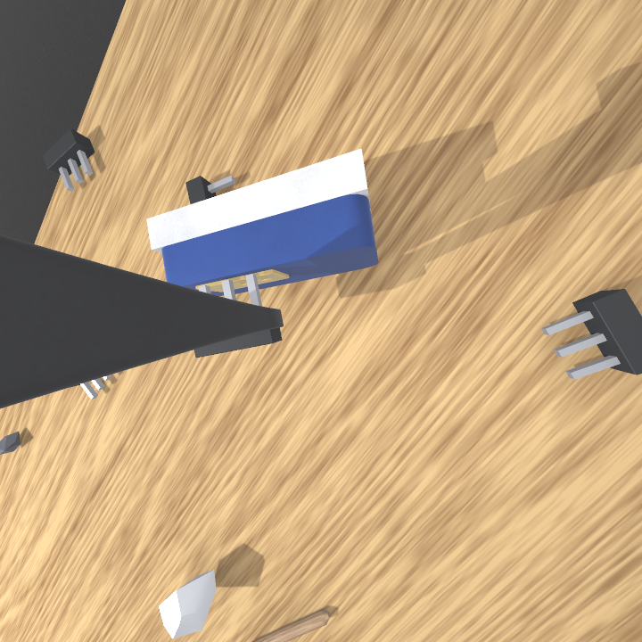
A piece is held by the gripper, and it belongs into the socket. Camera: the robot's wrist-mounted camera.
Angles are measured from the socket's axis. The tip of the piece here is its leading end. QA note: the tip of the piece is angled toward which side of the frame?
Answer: Left

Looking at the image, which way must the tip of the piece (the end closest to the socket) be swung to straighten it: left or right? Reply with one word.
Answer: right

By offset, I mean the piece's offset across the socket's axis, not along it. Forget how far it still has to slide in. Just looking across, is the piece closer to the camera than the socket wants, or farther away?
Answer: closer

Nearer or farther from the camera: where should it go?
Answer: farther

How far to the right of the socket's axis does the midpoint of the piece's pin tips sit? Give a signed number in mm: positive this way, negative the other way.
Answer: -7.8

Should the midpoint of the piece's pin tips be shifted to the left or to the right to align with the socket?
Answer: Right

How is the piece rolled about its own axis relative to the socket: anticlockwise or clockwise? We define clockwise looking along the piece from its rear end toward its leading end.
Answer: Clockwise

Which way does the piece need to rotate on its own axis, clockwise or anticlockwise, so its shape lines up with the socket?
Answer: Anticlockwise

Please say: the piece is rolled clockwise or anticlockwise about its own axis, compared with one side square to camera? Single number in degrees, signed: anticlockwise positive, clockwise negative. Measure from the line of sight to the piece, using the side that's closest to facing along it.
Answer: 28

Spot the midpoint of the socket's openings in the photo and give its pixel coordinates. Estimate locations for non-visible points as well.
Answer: (244, 283)

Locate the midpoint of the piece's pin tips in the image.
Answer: (227, 280)

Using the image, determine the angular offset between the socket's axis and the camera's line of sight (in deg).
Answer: 80°

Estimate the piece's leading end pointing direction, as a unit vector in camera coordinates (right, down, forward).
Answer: [-0.19, -0.98, 0.01]

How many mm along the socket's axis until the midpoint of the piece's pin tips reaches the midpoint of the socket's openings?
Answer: 0.8 mm

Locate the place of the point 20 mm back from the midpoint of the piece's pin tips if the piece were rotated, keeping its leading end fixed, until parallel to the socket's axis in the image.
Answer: (233, 323)

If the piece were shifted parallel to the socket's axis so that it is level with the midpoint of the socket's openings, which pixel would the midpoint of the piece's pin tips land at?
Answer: (226, 279)
